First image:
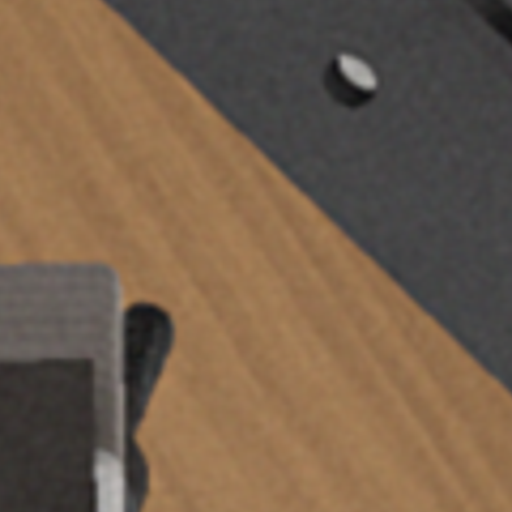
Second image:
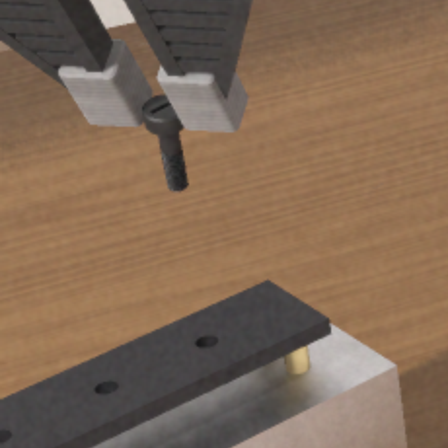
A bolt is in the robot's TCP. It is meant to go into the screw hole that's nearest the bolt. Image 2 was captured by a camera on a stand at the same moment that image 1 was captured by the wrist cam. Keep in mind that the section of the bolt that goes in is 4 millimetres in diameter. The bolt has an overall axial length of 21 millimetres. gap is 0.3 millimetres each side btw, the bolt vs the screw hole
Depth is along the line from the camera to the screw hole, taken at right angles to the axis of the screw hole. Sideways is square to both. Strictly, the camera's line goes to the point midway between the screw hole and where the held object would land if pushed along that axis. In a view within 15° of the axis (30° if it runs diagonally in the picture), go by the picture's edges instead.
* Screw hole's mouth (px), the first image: [348, 82]
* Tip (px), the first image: [147, 327]
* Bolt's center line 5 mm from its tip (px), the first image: [130, 366]
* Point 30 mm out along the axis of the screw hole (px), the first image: [182, 276]
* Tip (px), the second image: [178, 185]
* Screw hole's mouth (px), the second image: [206, 341]
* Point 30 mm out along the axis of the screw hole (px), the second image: [184, 211]
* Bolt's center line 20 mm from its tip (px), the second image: [163, 109]
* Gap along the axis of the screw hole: 36.1 mm
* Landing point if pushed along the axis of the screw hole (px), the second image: [205, 343]
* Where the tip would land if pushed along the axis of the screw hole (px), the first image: [354, 84]
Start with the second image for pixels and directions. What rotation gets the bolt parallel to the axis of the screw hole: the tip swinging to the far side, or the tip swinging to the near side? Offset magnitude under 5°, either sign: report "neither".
Near side
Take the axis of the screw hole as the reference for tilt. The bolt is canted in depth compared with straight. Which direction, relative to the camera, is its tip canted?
Away from the camera
